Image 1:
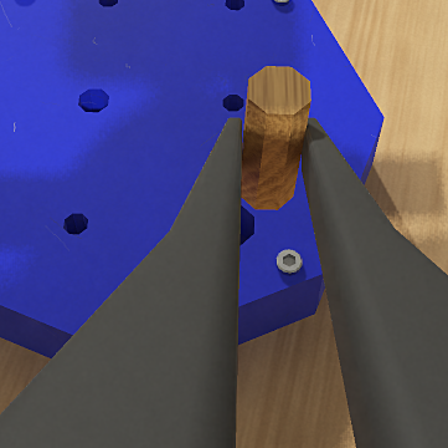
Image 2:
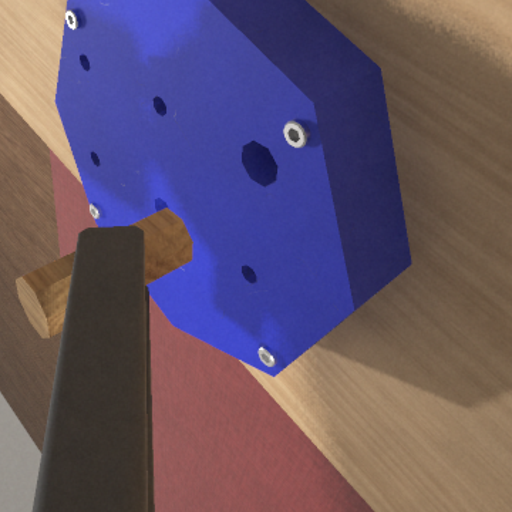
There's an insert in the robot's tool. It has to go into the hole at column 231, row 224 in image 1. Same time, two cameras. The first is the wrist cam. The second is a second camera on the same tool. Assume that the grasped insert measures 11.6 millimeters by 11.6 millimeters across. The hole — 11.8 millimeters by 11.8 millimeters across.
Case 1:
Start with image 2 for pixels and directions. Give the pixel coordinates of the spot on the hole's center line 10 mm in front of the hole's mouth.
[230, 179]
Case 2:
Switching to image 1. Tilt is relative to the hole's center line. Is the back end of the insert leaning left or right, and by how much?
Right, 2°
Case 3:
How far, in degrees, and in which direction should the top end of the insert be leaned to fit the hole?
2° to the left
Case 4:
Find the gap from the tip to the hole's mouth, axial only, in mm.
38.6
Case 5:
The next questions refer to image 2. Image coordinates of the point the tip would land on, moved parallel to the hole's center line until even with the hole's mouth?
[301, 162]
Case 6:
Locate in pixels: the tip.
[174, 235]
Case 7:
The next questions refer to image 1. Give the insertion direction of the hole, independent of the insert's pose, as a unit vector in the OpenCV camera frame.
[-0.07, 0.63, 0.77]
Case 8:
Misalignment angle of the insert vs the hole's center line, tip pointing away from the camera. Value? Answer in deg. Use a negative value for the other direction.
-2
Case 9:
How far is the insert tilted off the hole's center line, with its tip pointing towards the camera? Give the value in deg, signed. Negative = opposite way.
2
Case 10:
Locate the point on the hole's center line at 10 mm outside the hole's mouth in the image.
[231, 204]
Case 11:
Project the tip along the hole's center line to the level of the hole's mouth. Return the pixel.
[258, 269]
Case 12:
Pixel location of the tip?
[266, 186]
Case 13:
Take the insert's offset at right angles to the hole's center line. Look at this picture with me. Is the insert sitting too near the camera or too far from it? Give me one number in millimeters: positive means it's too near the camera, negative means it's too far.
+12.1 mm
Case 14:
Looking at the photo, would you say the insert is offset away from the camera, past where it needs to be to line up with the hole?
No
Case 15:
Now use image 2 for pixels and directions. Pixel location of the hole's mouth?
[259, 164]
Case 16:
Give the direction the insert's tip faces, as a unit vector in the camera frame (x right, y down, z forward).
[0.81, -0.36, 0.47]
